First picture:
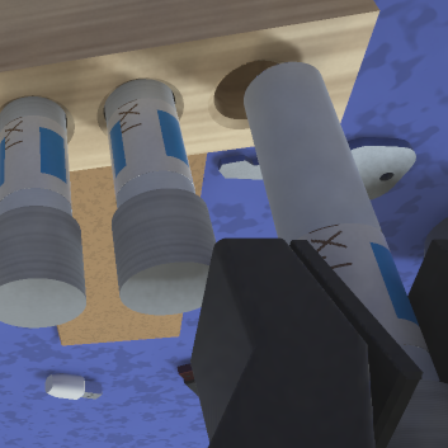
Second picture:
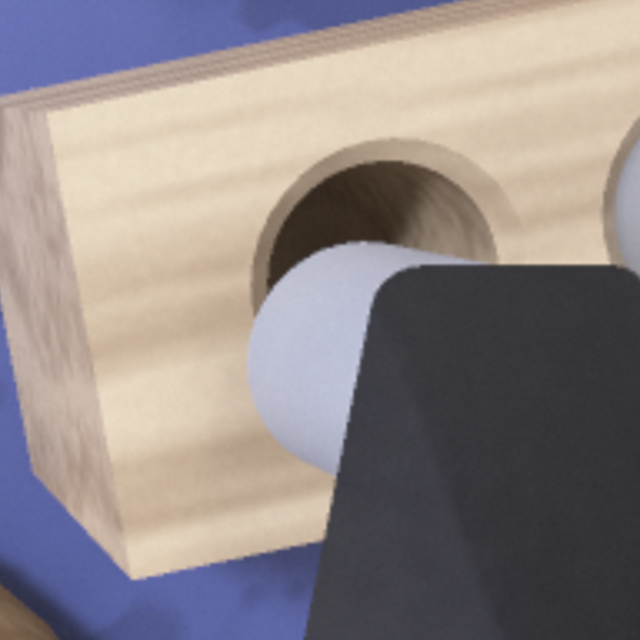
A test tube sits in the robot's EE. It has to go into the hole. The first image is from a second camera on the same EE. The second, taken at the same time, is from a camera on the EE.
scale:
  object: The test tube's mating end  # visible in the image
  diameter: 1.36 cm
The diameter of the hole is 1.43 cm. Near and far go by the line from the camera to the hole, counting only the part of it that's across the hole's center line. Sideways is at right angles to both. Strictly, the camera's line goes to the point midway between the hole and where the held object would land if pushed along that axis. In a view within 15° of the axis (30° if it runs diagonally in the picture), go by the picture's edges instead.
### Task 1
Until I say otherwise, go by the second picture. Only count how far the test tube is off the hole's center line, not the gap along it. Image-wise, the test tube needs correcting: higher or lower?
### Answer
Higher

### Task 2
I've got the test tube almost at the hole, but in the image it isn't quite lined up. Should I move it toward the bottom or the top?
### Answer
top

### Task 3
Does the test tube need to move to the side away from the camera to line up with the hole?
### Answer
Yes

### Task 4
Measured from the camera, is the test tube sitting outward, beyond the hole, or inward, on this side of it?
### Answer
Inward
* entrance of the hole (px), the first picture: (253, 96)
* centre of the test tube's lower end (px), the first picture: (281, 89)
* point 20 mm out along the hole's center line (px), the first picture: (280, 173)
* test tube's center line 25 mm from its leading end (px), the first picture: (314, 194)
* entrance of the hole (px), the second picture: (391, 281)
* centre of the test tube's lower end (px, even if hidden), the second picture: (354, 356)
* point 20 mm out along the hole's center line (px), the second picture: (530, 321)
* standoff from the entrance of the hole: 3.0 mm
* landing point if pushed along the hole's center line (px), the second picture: (337, 349)
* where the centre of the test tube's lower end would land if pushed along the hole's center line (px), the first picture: (277, 79)
